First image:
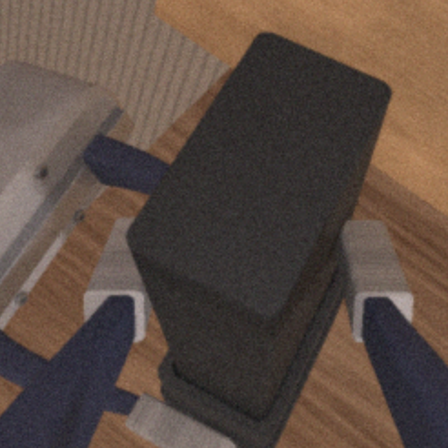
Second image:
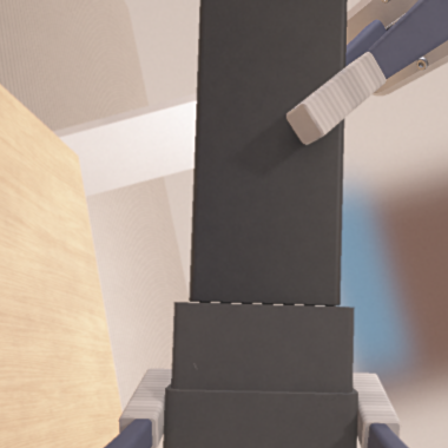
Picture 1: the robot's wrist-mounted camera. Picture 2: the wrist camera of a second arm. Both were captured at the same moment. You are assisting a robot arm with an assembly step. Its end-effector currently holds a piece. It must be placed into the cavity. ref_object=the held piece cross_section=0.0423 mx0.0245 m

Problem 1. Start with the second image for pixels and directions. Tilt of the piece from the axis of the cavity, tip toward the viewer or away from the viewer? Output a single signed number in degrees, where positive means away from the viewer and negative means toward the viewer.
0

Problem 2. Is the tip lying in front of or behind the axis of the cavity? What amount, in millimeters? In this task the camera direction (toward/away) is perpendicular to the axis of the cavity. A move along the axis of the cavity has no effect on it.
0 mm

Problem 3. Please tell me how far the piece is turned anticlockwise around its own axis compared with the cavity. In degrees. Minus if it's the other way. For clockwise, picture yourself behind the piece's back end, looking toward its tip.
0

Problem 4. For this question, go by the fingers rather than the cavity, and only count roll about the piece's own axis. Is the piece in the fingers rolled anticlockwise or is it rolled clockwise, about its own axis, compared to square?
clockwise
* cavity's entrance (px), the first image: (258, 314)
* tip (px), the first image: (259, 315)
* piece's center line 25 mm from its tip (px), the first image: (260, 285)
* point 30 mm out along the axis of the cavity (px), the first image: (260, 278)
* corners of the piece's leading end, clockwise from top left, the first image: (256, 223), (338, 264), (263, 420), (173, 369)
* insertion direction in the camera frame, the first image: [-0.04, 0.53, 0.85]
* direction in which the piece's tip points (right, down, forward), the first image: [-0.04, 0.53, 0.85]
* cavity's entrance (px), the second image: (265, 304)
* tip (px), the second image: (265, 303)
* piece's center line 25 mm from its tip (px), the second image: (267, 221)
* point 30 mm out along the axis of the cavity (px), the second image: (267, 205)
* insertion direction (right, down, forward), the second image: [-0.03, 1.00, -0.04]
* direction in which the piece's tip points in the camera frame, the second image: [-0.03, 1.00, -0.04]
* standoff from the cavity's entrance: 0 mm
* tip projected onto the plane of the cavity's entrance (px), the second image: (265, 304)
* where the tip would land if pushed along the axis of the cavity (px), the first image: (259, 315)

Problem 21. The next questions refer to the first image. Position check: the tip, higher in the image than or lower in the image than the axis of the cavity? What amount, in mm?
0 mm
